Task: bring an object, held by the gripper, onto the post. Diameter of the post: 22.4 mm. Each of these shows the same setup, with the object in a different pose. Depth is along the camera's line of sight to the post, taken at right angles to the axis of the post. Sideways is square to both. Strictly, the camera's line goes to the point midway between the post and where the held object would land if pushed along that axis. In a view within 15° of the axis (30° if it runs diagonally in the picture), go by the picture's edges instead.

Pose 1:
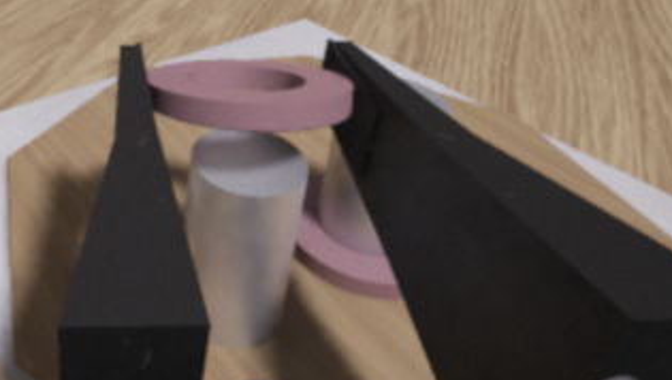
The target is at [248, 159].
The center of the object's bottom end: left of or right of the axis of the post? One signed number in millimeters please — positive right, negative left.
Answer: -2.2

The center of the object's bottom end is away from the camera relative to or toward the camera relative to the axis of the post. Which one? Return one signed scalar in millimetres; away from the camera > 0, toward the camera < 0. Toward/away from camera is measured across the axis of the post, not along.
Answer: 6.4

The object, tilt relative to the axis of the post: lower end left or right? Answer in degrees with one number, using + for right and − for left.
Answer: 5

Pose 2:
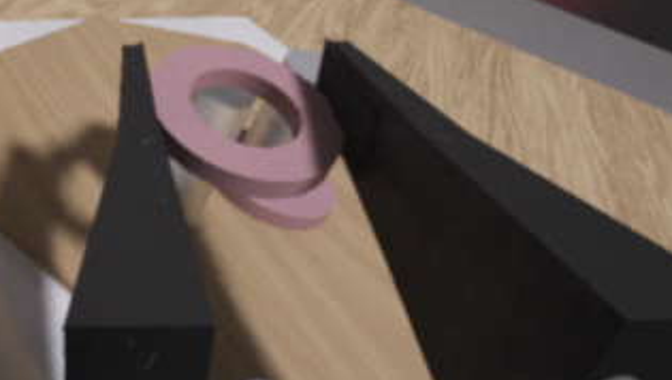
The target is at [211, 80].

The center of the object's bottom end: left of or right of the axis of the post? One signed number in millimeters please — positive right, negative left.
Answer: 8.9

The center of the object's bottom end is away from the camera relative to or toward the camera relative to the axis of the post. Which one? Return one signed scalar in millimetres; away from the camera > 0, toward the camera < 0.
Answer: -22.2

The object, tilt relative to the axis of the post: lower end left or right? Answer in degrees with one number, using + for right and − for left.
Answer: 2

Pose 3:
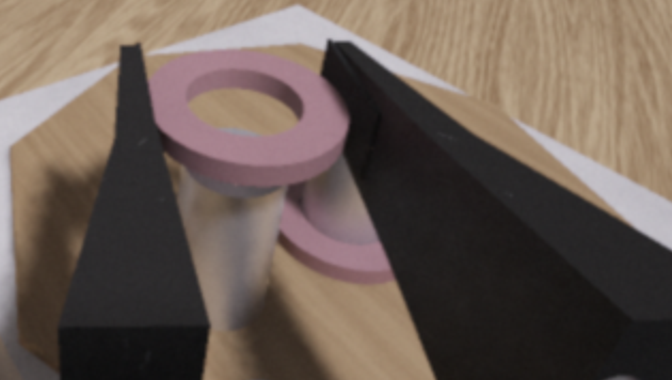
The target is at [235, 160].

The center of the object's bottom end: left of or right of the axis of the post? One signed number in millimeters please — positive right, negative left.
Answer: 0.0

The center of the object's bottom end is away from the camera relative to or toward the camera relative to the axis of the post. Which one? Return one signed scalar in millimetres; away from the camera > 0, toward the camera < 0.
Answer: 0.0

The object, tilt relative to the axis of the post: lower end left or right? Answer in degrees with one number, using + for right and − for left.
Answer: 0

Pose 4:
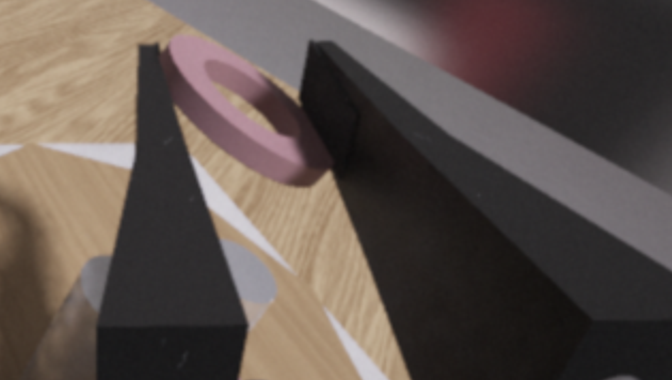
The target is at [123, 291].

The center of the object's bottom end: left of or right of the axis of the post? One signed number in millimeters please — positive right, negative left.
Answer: 0.8

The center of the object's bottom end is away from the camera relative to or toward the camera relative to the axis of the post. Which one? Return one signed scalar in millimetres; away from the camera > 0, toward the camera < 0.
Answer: -1.6

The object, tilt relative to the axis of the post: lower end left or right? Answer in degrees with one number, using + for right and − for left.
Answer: -8

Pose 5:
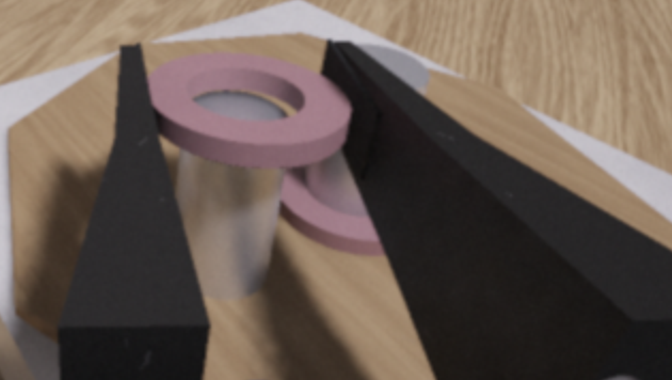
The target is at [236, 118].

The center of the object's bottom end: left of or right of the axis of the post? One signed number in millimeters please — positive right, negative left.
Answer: 1.0

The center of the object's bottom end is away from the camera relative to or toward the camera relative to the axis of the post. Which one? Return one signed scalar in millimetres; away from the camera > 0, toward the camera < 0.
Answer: -2.8

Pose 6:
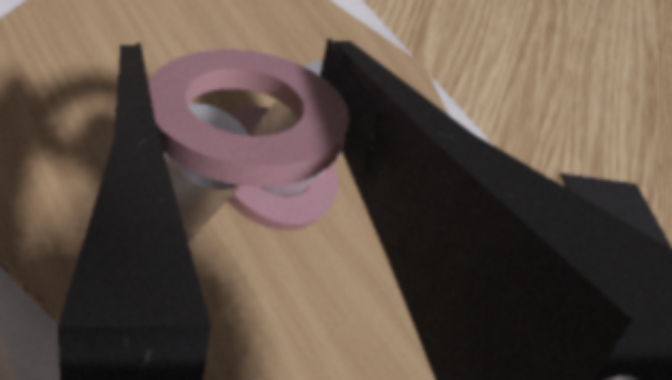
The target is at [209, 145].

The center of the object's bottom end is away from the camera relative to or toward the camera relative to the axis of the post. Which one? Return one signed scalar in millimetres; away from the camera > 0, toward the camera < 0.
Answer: -4.5

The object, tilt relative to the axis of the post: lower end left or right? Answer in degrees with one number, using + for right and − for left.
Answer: 23

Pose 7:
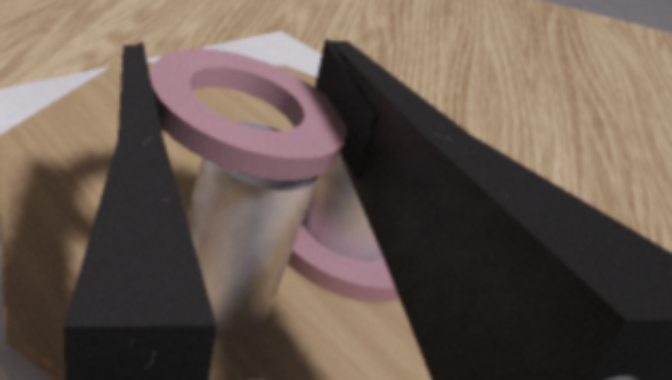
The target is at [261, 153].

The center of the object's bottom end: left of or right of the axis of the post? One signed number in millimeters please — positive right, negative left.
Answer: -6.2

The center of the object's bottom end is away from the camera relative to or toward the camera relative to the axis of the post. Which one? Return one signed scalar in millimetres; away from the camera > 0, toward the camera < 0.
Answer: 2.6

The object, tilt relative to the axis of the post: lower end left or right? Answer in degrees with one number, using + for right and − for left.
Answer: -4
